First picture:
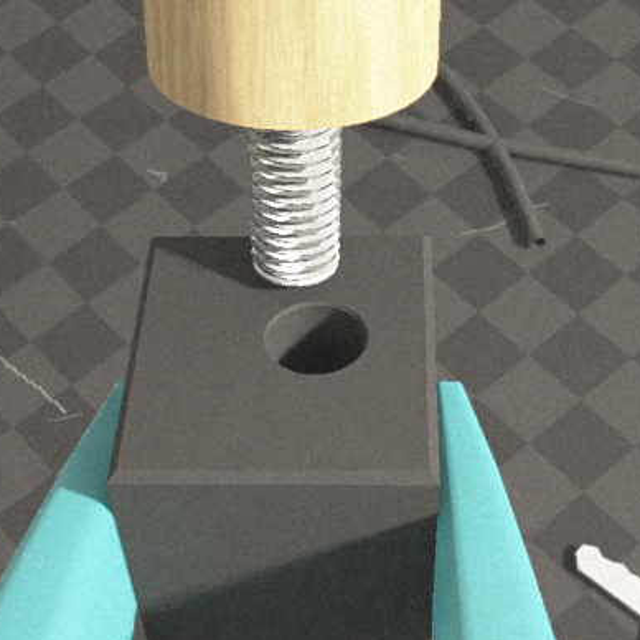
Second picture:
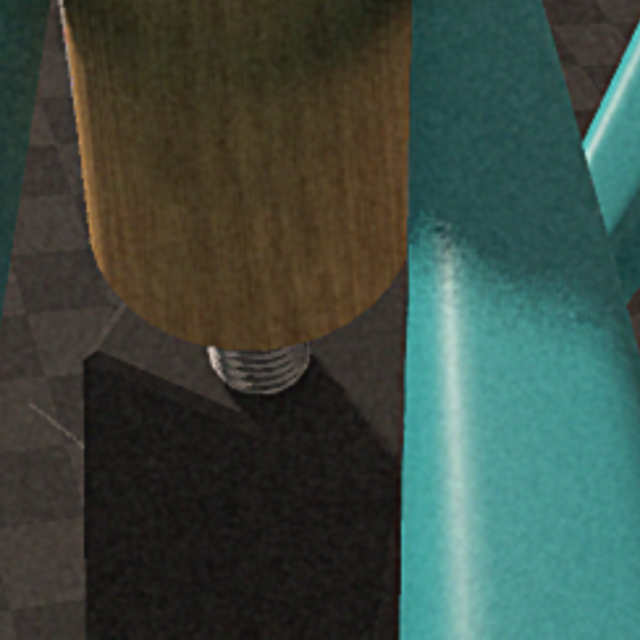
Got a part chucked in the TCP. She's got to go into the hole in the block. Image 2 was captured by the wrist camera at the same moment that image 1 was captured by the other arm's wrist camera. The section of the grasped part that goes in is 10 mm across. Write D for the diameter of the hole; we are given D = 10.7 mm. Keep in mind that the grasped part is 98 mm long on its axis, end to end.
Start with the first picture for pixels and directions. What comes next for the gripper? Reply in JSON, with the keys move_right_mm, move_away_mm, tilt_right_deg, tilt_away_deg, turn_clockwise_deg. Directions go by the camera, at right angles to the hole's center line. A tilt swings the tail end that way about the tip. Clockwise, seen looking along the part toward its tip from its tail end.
{"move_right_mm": 1.7, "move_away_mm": -10.9, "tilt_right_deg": -3, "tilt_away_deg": -7, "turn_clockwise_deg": 0}

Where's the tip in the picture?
(295, 263)

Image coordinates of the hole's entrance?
(315, 337)

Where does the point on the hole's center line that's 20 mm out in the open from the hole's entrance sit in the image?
(307, 184)

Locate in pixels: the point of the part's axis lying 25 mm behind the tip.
(293, 50)

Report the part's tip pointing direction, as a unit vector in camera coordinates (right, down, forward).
[-0.02, 0.72, 0.69]

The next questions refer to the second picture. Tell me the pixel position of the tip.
(260, 352)

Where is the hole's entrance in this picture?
(282, 272)

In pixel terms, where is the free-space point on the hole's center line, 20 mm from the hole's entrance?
(295, 138)

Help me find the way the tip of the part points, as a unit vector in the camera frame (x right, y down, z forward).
[0.03, 0.69, 0.72]

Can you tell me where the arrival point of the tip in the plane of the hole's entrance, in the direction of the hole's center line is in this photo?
(260, 359)

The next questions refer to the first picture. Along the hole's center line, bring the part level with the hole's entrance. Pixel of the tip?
(296, 271)

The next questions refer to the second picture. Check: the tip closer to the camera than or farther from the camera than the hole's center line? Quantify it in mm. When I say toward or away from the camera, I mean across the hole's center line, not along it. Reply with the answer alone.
Closer, 10.9 mm

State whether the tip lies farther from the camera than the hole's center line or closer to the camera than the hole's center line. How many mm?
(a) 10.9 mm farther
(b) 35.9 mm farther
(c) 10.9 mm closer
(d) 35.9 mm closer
c

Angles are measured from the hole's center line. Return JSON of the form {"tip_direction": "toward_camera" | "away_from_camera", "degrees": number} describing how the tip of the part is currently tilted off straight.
{"tip_direction": "away_from_camera", "degrees": 6}
